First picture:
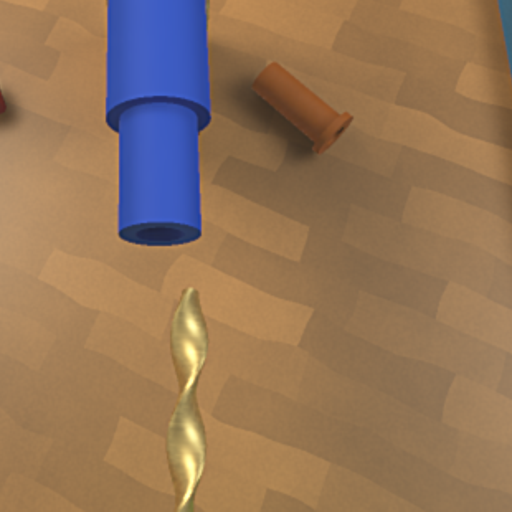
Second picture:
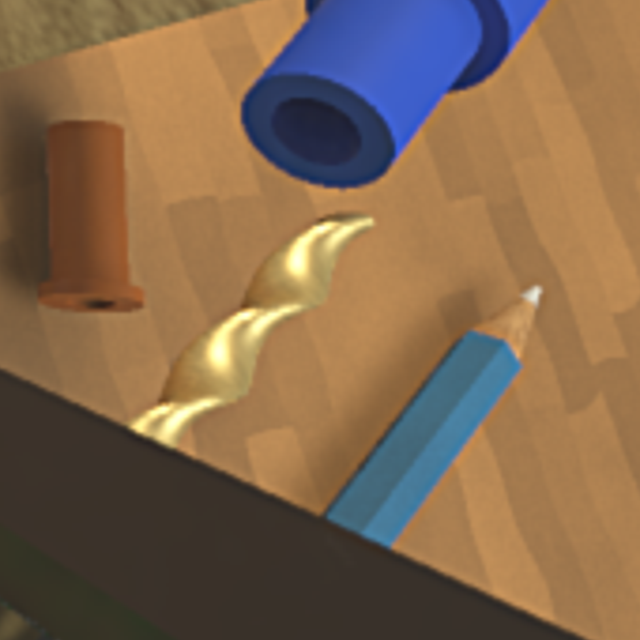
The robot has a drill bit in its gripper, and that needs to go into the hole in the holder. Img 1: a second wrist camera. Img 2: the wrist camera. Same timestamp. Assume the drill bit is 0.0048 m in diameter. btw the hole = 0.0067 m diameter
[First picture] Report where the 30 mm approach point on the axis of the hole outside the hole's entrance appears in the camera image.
[163, 478]
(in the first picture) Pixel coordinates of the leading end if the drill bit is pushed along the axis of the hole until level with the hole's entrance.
[188, 225]
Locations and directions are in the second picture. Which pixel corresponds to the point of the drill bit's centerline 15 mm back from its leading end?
[248, 333]
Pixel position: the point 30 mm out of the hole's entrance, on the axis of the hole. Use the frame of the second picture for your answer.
[137, 357]
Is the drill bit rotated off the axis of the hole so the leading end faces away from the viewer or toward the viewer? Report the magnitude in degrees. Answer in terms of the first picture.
0°
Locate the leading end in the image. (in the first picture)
[190, 292]
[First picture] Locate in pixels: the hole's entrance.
[159, 234]
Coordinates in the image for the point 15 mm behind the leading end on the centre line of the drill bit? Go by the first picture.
[187, 420]
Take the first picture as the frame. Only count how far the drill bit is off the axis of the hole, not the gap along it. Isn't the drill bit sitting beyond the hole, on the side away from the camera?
No
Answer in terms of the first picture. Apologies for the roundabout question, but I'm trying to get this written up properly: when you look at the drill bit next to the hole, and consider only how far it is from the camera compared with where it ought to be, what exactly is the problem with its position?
It's too close to the camera
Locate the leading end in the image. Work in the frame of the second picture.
[344, 224]
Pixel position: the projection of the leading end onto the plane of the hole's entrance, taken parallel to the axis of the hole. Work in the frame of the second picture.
[391, 160]
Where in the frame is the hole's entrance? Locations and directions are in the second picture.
[315, 131]
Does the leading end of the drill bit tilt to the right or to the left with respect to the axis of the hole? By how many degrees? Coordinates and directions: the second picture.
right, 3°
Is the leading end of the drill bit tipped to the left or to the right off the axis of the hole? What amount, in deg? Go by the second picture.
right, 3°
